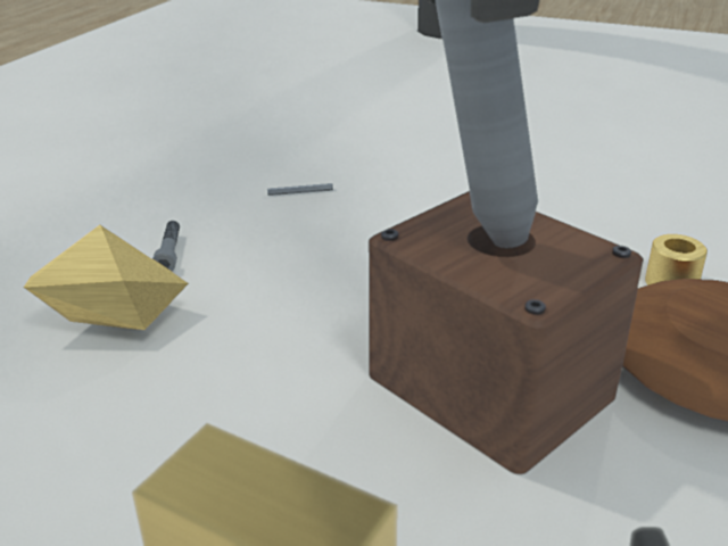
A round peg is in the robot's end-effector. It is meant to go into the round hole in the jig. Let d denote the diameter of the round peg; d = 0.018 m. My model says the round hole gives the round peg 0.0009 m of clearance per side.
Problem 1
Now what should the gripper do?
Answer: Tilt the round peg's top 13° right, pivoting on its tip. Shift the round peg 3 mm left and 6 mm farther from the camera. Then push it straight in.
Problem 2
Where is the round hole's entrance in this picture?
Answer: [501, 240]
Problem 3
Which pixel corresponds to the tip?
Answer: [510, 239]
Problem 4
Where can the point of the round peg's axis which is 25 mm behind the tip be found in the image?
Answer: [497, 157]
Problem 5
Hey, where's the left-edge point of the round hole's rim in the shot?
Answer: [467, 236]
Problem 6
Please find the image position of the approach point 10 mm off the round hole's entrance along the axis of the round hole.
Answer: [504, 209]
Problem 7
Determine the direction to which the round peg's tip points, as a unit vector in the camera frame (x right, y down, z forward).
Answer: [0.22, 0.86, 0.46]
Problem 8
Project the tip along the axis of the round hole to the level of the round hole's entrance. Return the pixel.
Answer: [509, 251]
